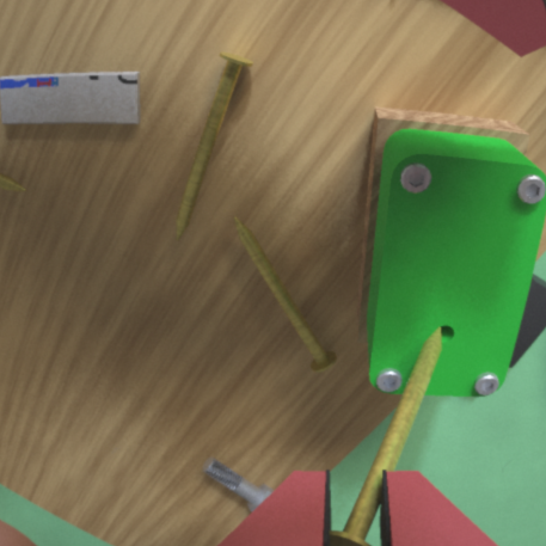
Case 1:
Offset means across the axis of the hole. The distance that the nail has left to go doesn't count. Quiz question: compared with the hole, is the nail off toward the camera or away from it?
Toward it
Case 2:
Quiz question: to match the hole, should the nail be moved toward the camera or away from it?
Away from it
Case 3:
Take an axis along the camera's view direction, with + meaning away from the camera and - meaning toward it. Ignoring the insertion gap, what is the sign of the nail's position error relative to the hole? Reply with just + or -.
-
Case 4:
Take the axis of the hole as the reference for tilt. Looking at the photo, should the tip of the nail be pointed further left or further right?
It should be pointed further left.
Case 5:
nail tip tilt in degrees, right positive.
25
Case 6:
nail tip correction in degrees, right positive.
-25
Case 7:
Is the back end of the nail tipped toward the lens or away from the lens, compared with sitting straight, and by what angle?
Away from the lens, 6°
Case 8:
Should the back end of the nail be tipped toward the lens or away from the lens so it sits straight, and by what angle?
Toward the lens, 6°
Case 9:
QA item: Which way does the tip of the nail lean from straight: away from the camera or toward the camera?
The tip leans 6° toward the camera.
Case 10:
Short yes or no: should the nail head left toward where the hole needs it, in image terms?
No
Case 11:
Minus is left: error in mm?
-1 mm
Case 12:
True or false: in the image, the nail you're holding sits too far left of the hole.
True
